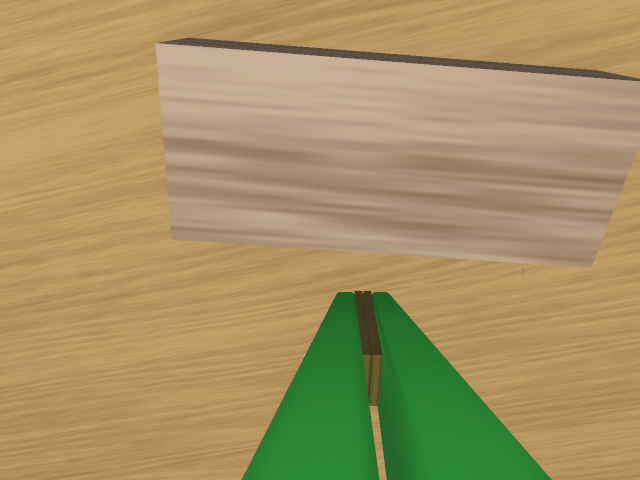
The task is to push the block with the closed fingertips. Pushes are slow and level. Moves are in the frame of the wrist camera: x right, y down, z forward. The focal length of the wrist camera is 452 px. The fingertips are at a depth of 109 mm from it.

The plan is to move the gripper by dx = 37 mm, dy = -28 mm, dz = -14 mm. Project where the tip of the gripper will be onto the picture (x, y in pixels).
[545, 189]

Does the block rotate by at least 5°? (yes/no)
yes

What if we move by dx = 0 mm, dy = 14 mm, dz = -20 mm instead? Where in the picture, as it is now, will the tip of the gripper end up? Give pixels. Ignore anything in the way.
[370, 399]

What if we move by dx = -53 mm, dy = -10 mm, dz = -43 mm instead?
[25, 288]

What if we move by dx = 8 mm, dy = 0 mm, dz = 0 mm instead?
[393, 311]

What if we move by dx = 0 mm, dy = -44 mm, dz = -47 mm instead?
[393, 45]
